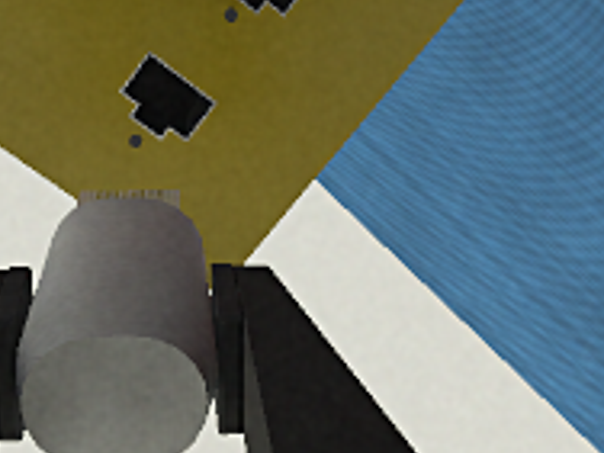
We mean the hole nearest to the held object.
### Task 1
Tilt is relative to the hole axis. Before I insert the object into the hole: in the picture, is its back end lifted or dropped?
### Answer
Lifted

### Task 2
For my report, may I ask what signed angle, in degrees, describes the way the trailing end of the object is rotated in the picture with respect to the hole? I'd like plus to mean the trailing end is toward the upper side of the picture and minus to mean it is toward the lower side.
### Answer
+4°

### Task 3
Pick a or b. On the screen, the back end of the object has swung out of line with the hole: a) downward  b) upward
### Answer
b

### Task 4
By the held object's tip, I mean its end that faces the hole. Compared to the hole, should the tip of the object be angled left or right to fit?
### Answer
Right.

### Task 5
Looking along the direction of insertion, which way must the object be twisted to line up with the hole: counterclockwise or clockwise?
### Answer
clockwise

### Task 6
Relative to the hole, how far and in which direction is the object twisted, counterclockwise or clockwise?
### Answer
It's twisted 38° counterclockwise.

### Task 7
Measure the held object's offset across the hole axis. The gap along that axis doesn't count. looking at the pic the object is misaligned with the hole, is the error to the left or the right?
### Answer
to the left

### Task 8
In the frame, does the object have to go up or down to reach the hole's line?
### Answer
It has to go up in the frame.

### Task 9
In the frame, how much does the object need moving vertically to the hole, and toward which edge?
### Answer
3.8 mm, toward the top edge

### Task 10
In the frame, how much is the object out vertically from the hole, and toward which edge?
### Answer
3.8 mm, toward the bottom edge
